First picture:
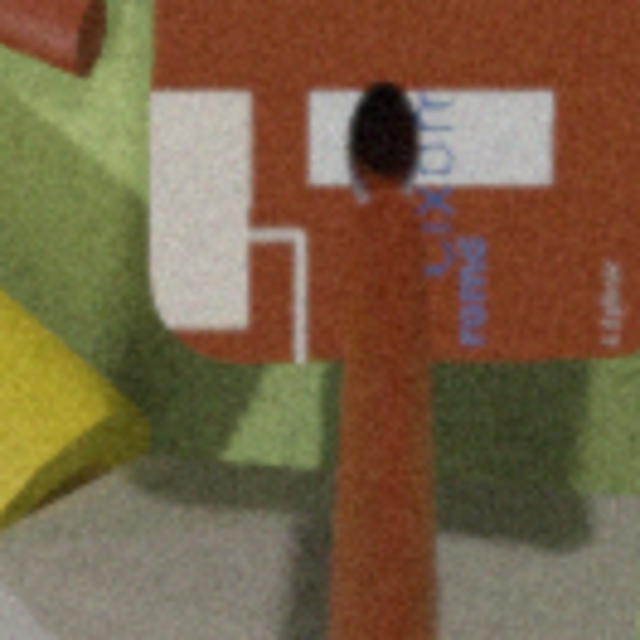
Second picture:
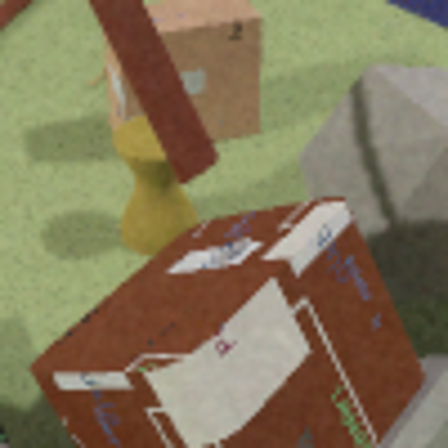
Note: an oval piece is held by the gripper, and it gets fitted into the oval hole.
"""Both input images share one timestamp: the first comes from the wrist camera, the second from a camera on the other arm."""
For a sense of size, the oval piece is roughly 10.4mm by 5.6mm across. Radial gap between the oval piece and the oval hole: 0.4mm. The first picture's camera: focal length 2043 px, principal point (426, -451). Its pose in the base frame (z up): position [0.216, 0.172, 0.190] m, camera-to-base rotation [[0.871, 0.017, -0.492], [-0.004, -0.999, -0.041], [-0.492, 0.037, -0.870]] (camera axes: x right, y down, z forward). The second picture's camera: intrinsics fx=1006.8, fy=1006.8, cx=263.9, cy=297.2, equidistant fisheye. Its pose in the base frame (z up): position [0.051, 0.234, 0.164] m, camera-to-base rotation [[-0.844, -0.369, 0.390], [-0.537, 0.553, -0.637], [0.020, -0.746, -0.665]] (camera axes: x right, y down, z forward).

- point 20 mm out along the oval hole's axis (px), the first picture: (389, 241)
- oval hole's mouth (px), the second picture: (230, 253)
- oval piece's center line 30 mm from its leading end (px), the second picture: (125, 20)
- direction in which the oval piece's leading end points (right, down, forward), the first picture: [-0.01, -0.04, 1.00]
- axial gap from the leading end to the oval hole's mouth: 16.0 mm
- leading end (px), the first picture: (388, 254)
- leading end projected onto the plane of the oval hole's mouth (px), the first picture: (383, 177)
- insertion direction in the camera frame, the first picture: [-0.04, -0.05, 1.00]
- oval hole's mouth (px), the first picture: (383, 147)

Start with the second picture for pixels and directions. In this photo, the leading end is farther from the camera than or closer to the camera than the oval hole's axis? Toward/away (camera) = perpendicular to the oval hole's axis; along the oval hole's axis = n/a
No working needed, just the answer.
farther
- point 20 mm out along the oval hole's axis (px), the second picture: (181, 157)
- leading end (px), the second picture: (199, 170)

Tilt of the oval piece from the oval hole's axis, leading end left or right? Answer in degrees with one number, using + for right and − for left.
-1
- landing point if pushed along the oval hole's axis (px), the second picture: (238, 246)

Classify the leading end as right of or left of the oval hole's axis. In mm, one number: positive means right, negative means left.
1.8

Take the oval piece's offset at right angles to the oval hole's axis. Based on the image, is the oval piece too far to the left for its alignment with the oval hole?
No

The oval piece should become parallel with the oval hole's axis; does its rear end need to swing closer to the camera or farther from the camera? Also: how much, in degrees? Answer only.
farther, 2 degrees
